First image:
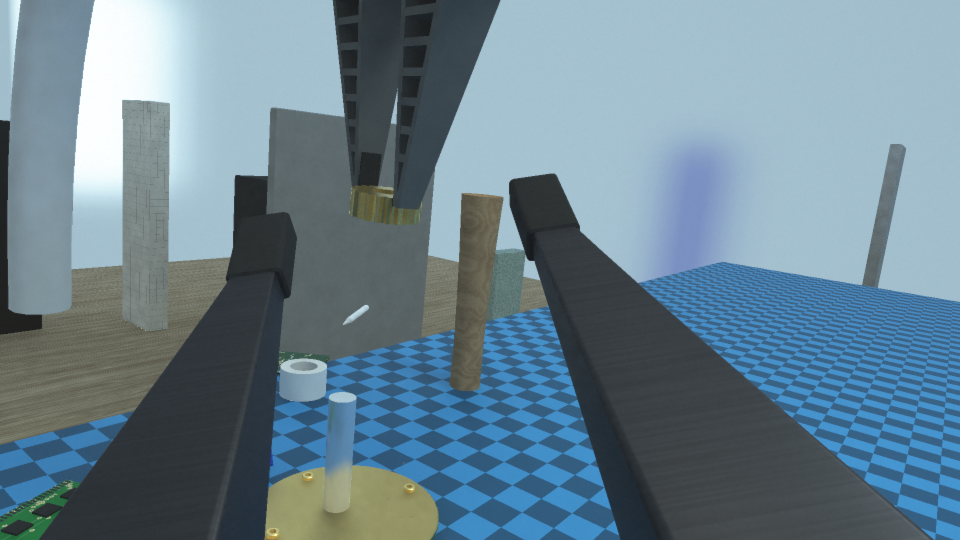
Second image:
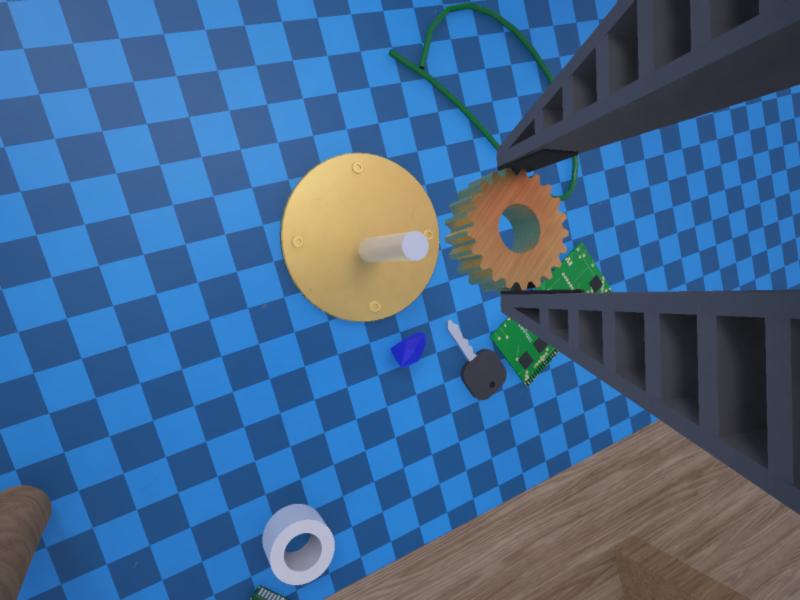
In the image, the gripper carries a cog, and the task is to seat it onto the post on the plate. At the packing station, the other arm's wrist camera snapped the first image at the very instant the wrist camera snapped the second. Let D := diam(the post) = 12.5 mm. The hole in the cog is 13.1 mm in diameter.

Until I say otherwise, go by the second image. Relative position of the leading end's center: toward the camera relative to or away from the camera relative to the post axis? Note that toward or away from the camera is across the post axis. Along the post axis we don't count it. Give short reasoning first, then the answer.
The second image: leading end at x=494, y=235, post at x=415, y=245
The first image: leading end at x=384, y=217, post at x=342, y=397
Let g be the gap along the axis, d the offset away from the second image's camera, and s the offset downward in the second image
s ≈ -0.9 mm
In the second image it looks 22.1 mm out along the axis: 0.44 g + 0.9 d = 22.1
In the first image it looks 79.6 mm out along the axis: 0.92 g - 0.2 d + 0.32 s = 79.6
Solving: g = 83.3 mm, d = -16.2 mm
Answer: toward
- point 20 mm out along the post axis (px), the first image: x=345, y=355
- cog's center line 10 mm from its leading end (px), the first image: x=387, y=195
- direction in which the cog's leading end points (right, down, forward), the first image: [-0.15, 0.96, 0.24]
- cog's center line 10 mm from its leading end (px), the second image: x=516, y=229
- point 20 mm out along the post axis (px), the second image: x=437, y=243
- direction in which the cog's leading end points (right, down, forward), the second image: [-0.41, 0.05, 0.91]
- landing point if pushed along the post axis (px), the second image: x=381, y=247
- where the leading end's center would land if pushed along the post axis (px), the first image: x=372, y=391
